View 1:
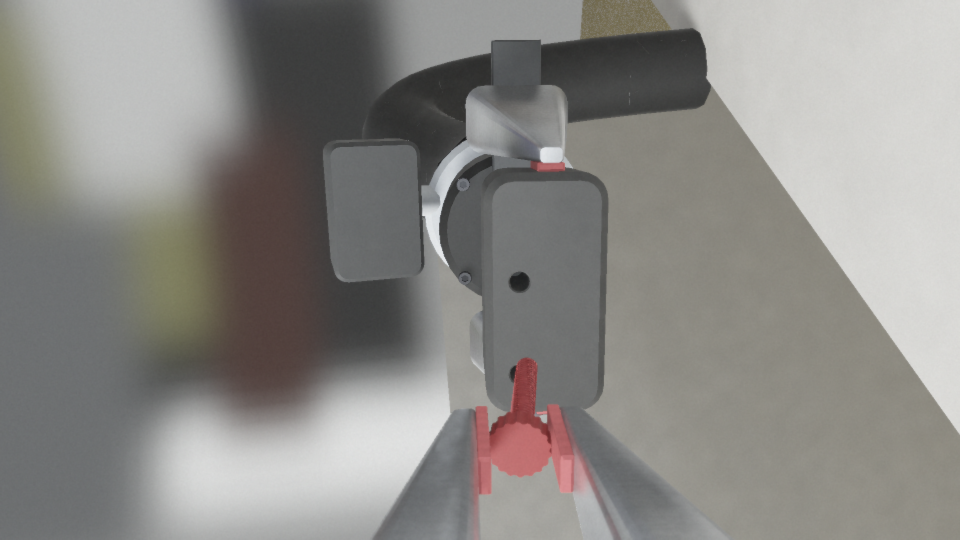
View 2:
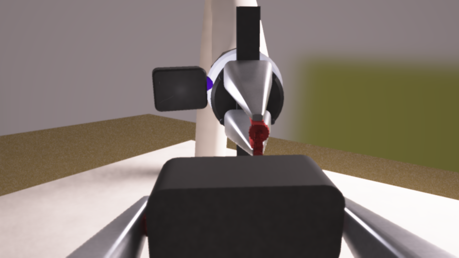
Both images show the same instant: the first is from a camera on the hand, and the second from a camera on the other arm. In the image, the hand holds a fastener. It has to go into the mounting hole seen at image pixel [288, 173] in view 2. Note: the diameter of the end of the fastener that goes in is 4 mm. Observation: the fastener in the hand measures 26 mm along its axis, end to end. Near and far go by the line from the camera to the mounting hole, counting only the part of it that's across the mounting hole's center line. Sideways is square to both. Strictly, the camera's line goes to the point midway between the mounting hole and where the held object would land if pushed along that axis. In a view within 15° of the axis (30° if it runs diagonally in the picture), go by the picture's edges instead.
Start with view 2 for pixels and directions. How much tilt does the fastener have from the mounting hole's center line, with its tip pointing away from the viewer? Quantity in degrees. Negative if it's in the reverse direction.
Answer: 3.5

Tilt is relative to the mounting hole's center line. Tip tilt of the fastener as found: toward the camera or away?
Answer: As found, the tip is tilted 3.5° away from the camera.

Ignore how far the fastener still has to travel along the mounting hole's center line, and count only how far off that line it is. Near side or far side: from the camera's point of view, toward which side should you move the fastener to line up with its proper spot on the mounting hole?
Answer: Far side

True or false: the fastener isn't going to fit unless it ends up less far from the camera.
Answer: False

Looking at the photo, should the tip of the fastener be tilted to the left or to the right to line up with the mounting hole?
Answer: To the right.

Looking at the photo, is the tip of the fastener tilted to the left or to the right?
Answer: To the left.
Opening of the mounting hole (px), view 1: (519, 374)
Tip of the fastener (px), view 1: (527, 366)
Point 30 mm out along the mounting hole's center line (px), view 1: (534, 437)
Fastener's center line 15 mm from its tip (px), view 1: (522, 410)
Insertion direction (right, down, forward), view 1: [-0.02, -0.20, 0.98]
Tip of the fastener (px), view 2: (257, 156)
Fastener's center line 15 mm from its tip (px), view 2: (258, 140)
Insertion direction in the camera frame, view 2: [0.04, 0.25, -0.97]
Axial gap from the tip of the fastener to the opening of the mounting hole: 17 mm
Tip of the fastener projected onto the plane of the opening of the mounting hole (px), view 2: (264, 173)
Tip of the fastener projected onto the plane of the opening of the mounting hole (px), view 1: (519, 338)

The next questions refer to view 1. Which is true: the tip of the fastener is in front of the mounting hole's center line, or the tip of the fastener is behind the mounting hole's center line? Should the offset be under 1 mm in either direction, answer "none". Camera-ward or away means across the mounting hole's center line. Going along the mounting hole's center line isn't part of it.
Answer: In front

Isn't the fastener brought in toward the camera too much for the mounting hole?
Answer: Yes
